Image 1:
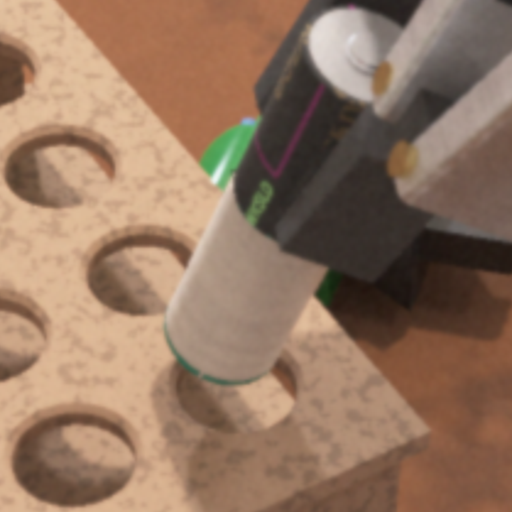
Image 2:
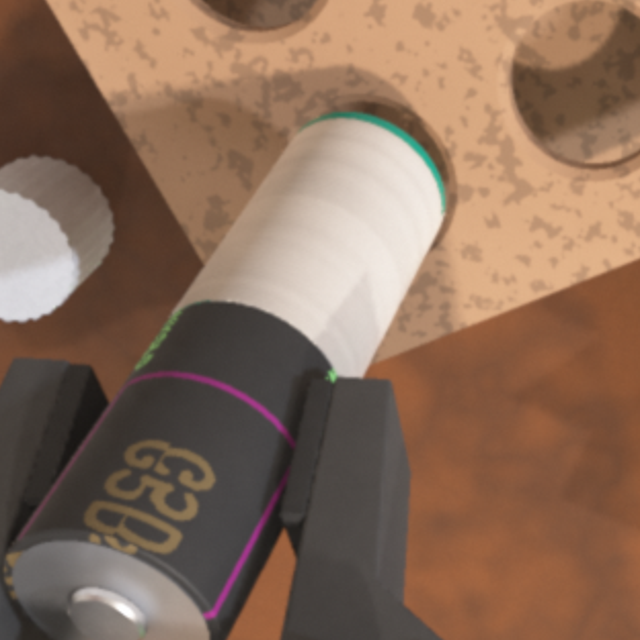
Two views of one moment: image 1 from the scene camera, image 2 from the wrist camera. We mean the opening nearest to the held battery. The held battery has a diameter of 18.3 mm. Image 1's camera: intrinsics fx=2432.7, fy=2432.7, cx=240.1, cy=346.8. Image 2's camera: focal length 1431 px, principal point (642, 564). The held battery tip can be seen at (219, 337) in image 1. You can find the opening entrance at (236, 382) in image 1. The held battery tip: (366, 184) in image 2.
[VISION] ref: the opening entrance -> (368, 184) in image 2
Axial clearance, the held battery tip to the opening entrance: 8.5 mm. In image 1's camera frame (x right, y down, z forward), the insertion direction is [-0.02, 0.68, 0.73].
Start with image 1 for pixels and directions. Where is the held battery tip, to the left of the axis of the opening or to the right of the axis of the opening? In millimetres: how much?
Left, 2.7 mm
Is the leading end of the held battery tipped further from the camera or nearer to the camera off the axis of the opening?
Further
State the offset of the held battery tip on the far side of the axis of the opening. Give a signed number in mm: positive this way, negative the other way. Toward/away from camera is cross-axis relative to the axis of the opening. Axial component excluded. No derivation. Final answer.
1.4
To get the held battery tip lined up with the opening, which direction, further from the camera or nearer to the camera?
Nearer
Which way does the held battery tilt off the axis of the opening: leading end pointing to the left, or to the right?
Left
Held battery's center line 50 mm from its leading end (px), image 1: (330, 128)
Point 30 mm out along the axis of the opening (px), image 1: (239, 243)
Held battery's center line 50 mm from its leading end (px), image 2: (186, 487)
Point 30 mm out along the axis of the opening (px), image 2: (305, 268)
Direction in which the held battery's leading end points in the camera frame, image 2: [0.19, -0.72, 0.67]
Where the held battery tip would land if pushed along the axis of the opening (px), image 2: (382, 164)
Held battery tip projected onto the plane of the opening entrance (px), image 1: (219, 375)
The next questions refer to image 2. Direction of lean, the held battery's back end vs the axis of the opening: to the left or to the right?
Left
